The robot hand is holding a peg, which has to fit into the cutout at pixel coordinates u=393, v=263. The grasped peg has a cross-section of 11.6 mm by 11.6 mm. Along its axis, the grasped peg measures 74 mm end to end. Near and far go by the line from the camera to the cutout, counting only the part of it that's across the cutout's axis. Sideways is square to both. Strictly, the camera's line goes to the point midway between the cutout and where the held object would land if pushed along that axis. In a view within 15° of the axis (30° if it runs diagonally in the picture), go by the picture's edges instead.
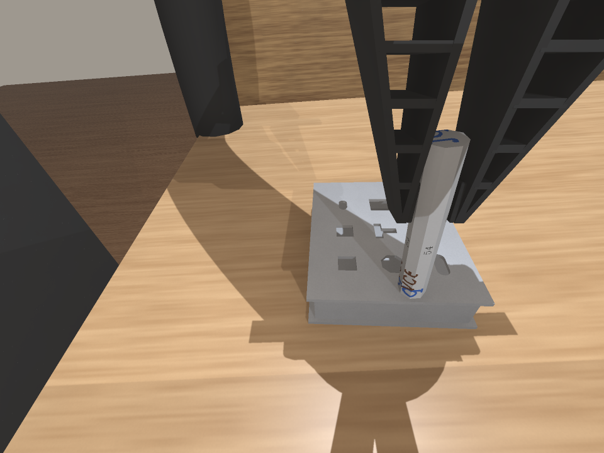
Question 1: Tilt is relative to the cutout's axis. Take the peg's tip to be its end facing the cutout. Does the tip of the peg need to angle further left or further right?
Further left
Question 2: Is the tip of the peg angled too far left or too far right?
Too far right
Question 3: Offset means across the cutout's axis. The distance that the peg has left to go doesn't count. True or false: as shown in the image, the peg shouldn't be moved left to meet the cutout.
False
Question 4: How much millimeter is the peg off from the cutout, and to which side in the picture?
11.1 mm to the right
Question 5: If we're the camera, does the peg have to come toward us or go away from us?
away from us
